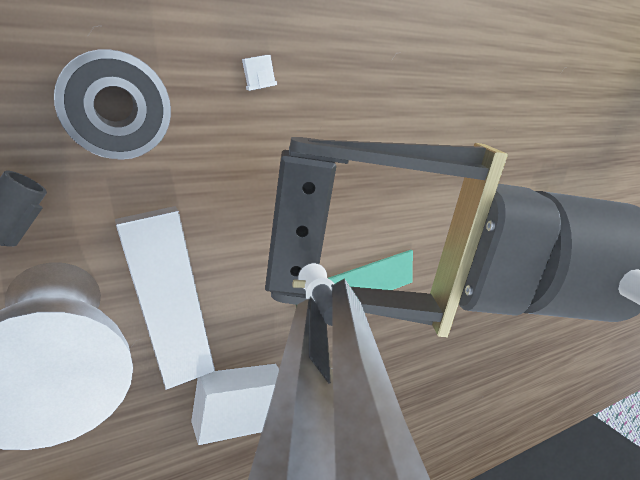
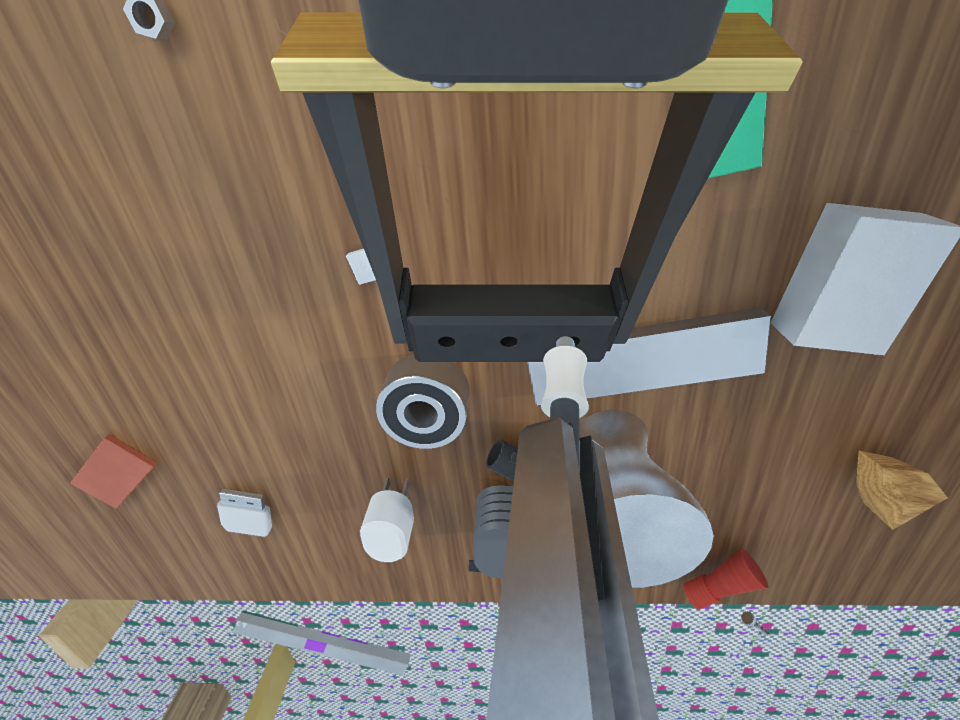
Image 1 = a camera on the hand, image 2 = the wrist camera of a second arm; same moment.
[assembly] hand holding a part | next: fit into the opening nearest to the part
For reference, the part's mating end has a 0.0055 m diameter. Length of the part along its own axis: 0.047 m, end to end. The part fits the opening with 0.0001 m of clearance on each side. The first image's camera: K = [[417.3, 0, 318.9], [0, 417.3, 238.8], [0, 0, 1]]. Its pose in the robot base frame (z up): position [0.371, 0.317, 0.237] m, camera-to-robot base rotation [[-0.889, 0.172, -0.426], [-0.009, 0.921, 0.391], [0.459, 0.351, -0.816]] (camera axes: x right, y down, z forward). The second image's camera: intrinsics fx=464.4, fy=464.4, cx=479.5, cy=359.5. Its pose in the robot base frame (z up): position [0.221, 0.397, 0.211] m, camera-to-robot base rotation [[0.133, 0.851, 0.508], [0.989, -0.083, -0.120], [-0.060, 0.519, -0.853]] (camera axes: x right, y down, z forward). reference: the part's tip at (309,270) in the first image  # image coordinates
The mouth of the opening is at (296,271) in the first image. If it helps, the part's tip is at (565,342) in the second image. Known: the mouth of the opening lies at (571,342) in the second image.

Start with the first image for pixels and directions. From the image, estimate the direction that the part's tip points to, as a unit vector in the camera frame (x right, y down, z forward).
[-0.22, -0.28, 0.93]
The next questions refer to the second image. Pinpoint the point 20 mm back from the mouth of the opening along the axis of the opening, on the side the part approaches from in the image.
(578,393)
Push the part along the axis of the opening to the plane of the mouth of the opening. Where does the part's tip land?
(563,331)
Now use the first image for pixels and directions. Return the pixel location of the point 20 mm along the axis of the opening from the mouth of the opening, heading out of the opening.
(296,292)
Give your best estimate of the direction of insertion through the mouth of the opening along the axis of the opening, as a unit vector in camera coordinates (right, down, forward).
[-0.06, -0.39, 0.92]
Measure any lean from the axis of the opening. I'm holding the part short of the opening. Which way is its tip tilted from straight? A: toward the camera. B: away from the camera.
B
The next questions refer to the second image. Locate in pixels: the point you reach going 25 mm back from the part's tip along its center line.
(564,404)
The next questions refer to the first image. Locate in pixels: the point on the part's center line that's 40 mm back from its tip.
(329,307)
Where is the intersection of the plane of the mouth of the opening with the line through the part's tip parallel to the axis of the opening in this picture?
(308,266)
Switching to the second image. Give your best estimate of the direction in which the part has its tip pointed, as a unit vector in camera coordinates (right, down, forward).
[0.13, -0.72, 0.68]
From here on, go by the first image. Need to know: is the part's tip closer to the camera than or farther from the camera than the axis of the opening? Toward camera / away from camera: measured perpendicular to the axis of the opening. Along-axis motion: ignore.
Closer
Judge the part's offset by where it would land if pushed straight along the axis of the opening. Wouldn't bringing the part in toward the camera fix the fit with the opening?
No
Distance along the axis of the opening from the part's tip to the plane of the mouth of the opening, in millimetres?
4.4 mm
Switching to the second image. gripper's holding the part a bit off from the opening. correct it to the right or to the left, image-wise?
to the right
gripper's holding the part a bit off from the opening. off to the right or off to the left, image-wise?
to the left
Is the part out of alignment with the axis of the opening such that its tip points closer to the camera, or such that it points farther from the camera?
Farther
